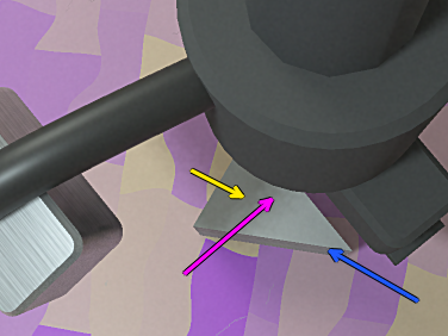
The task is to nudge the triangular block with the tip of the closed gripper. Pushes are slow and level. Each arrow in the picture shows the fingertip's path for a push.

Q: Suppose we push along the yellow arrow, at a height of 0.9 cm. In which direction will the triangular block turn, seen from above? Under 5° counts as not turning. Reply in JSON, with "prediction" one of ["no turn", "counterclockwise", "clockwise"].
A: {"prediction": "no turn"}
